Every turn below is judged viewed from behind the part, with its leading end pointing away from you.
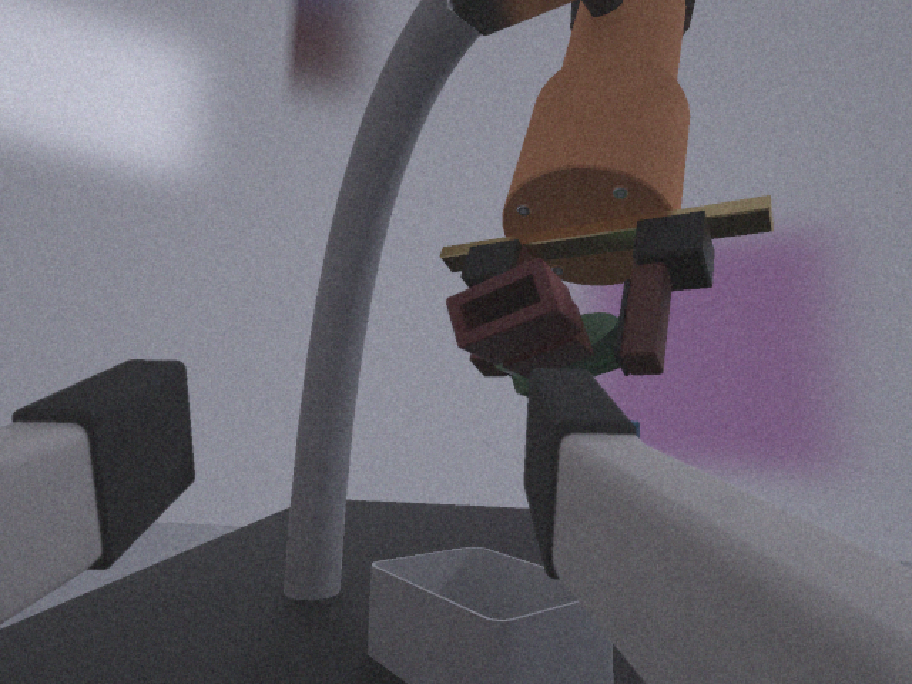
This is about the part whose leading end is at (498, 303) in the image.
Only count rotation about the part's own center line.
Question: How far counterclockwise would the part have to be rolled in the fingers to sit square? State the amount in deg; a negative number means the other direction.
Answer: 20
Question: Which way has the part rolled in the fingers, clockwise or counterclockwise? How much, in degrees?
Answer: clockwise, 20 degrees
